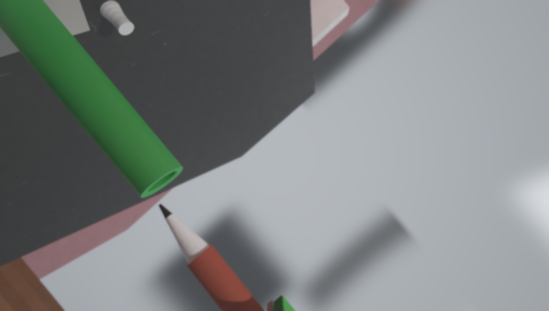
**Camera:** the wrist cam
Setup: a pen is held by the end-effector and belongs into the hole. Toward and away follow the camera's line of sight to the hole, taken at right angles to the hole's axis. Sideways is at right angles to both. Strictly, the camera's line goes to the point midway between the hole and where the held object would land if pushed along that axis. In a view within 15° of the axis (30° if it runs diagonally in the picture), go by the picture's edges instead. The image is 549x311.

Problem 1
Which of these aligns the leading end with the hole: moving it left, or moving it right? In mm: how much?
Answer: right, 5 mm
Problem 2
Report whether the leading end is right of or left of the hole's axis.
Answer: left
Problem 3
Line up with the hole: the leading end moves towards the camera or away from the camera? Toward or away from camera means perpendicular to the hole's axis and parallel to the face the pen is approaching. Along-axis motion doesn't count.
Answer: away
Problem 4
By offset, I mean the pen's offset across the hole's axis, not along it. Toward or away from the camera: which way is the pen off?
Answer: Toward the camera
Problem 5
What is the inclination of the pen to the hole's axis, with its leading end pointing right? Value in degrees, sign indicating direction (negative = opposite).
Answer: 1
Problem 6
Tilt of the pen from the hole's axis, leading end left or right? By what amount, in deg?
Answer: right, 1°
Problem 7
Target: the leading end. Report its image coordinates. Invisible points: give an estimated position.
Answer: (159, 204)
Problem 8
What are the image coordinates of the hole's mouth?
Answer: (162, 182)
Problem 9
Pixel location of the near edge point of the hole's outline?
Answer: (161, 179)
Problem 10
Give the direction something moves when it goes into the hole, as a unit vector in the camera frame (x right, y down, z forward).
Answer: [-0.64, -0.77, 0.01]
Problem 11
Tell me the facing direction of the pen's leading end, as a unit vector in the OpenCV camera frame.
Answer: [-0.65, -0.75, 0.10]
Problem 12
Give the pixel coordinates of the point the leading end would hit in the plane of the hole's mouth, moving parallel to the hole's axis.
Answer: (146, 189)
